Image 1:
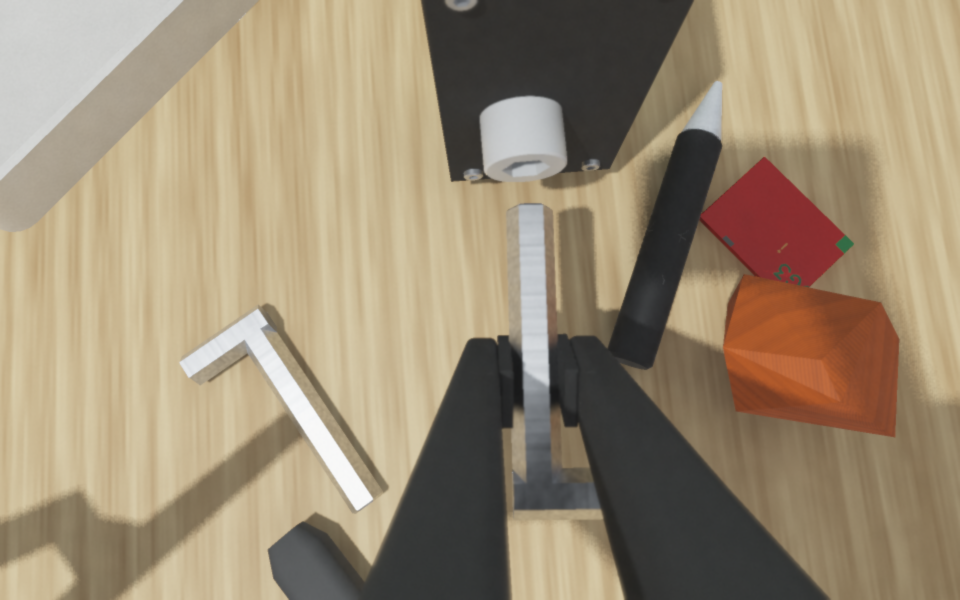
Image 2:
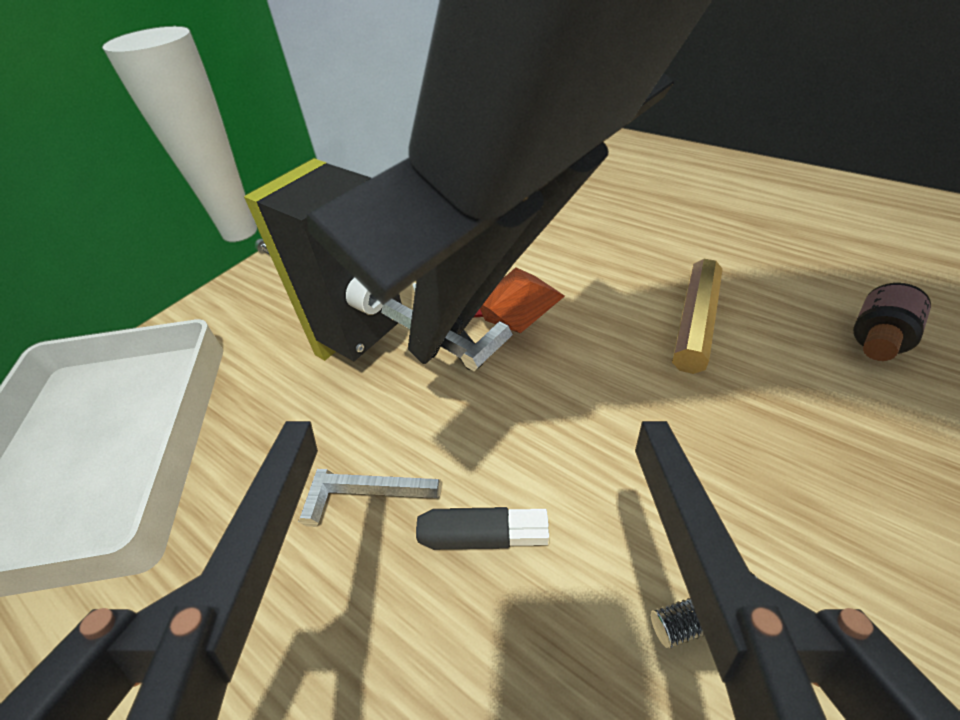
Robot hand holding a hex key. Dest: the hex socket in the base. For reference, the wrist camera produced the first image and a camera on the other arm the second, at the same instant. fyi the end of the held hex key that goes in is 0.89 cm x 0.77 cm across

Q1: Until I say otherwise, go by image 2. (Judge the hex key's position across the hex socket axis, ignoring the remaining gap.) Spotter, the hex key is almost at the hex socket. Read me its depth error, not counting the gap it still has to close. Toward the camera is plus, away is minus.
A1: -1.3 mm
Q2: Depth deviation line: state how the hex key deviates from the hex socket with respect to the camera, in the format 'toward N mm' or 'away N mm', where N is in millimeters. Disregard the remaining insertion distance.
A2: away 1.3 mm
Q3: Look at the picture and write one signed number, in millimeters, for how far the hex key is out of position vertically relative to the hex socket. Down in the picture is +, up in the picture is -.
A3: +0.8 mm
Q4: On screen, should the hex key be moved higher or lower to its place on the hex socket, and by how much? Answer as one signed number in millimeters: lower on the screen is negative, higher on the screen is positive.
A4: +0.8 mm
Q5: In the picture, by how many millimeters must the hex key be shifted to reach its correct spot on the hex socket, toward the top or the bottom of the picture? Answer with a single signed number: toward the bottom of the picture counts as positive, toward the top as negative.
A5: -0.8 mm
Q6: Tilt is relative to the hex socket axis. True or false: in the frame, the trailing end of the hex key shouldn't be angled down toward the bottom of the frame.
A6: True
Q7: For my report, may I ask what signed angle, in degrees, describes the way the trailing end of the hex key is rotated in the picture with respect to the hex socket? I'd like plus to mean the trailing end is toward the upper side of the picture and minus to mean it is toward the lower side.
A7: -3°
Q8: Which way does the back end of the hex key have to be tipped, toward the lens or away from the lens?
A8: Away from the lens
